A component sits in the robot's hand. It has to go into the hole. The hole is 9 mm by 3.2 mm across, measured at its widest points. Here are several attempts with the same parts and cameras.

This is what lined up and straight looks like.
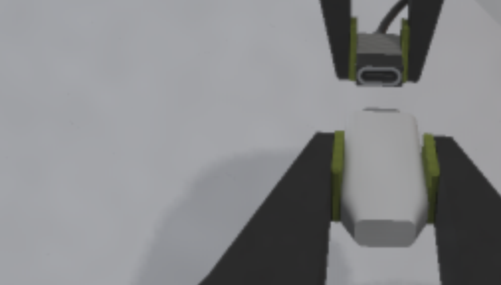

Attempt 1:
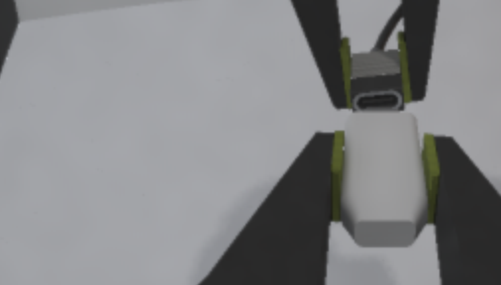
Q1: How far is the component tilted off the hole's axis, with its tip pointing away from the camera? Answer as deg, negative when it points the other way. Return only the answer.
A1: 0
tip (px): [380, 113]
